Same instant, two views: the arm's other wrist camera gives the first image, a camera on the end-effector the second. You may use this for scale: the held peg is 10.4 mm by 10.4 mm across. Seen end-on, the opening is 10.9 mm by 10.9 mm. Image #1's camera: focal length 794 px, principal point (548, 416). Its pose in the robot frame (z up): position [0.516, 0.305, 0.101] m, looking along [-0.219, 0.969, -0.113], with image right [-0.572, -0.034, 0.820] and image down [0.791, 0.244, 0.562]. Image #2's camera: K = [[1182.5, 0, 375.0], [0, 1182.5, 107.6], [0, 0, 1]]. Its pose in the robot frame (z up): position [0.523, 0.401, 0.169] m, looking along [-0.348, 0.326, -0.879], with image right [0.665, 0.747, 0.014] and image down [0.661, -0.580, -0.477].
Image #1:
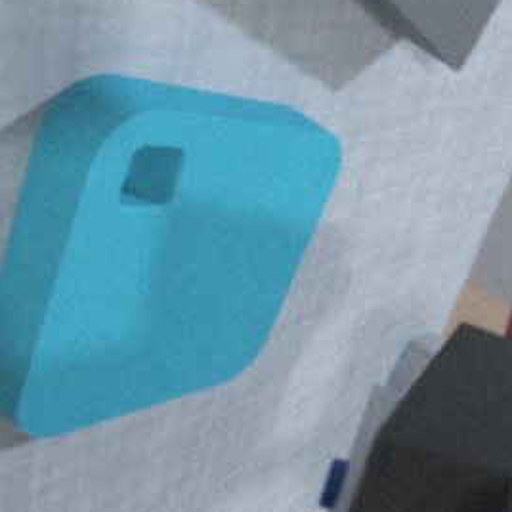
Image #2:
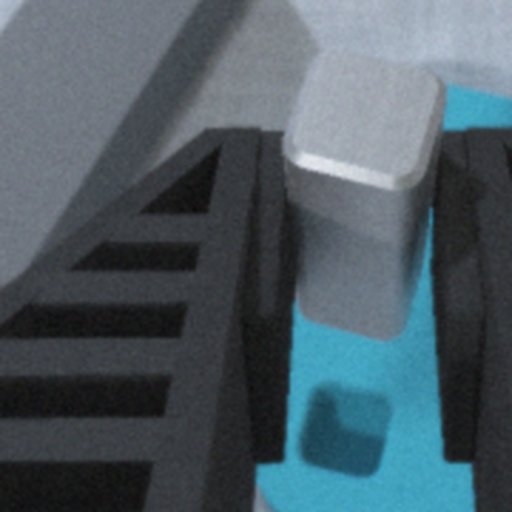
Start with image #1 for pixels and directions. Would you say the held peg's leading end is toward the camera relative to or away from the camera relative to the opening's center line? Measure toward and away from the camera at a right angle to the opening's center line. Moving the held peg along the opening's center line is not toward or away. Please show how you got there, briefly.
Image #1: tip at (406, 359), opening at (152, 179)
Image #2: tip at (361, 283), opening at (346, 430)
Let g be the gap along the axis, d the offset away from image #1's camera, and s the offset downward in image #1
s ≈ 0.6 mm
In image #1 it looks 43.3 mm out along the axis: 0.8 g + 0.6 d = 43.3
In image #2 it looks 1.9 mm across the axis (right is positive): 0.65 d + 0.76 s = 1.9
Solving: g = 52.5 mm, d = 2.2 mm
Answer: away
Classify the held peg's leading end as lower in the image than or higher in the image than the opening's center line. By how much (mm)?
lower, 0.6 mm
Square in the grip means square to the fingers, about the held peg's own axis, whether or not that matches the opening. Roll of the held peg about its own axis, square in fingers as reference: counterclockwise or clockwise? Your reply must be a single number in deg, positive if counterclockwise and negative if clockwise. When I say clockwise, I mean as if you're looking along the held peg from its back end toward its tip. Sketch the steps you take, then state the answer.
Across its tip, its midline runs from (394, 382) to (419, 336)
Square in the fingers, that would run from (398, 380) to (415, 338)
So it's rolled about 16° clockwise
Answer: -16
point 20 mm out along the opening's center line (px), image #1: (247, 244)
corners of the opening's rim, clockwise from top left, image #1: (137, 147), (187, 151), (167, 208), (117, 209)
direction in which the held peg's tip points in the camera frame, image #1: [-0.84, -0.54, 0.07]
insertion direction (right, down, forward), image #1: [-0.82, -0.56, 0.11]
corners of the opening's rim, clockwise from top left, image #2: (316, 380), (395, 399), (376, 481), (295, 461)
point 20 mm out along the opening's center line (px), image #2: (344, 389)
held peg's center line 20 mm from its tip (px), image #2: (364, 184)
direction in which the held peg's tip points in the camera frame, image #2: [-0.02, 0.52, 0.85]
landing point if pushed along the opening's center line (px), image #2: (359, 419)
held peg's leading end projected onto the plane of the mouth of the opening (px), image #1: (158, 187)
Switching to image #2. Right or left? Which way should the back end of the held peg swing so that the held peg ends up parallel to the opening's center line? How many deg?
0°
